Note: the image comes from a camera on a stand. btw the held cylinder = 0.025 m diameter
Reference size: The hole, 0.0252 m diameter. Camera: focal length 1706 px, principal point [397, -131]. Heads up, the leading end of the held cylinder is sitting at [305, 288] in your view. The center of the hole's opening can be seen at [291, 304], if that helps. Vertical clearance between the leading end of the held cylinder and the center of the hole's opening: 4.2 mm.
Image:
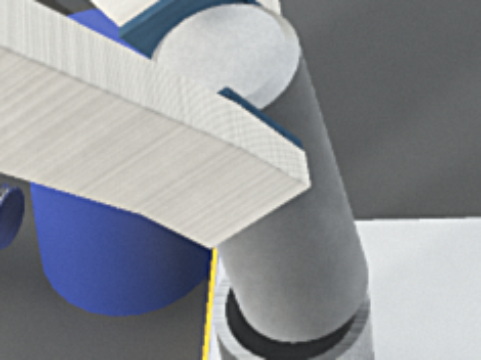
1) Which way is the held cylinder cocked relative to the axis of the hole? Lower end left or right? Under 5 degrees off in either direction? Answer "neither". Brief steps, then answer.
Lower end at [305, 288]
50 mm back along its center line: [246, 125]
If it were straight, that would be at [284, 113]
The difference has a component of 39.1 px left
At about 5.97 px/mm, that's 39.1 / 5.97 = 6.5 mm
Its top leans asin(6.5 / 50) = 7° that way, so its lower end points right
Answer: Right

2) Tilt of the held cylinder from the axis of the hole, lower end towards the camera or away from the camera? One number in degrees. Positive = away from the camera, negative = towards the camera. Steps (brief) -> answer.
Lower end at [305, 288]
50 mm back along its center line: [246, 125]
If it were straight, that would be at [284, 113]
The difference has a component of 4.8 px towards the camera
At about 4.54 px/mm, that's 4.8 / 4.54 = 1.1 mm
Its top leans asin(1.1 / 50) = 1° that way, so its lower end points away from the camera
Answer: 1
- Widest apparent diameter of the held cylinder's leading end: 112 px
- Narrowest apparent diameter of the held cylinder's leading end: 93 px
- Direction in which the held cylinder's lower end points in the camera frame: [0.16, 0.71, 0.68]
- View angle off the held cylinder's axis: 35 degrees
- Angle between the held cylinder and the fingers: 27 degrees
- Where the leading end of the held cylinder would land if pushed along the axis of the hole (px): [306, 301]
